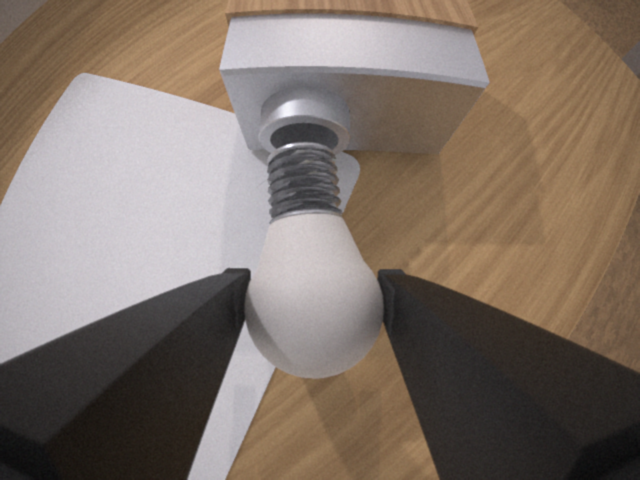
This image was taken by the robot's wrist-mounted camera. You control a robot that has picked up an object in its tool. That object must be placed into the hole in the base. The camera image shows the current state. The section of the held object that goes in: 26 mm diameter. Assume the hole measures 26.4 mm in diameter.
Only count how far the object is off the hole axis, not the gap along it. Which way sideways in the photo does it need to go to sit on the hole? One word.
right
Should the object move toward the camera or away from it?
away
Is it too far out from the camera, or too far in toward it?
Too far in toward the camera, 2.1 mm.
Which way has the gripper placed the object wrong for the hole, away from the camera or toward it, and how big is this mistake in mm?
Toward the camera, 2.1 mm.
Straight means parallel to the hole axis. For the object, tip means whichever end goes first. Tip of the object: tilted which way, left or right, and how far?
5° to the left
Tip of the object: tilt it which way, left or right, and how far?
5° to the right
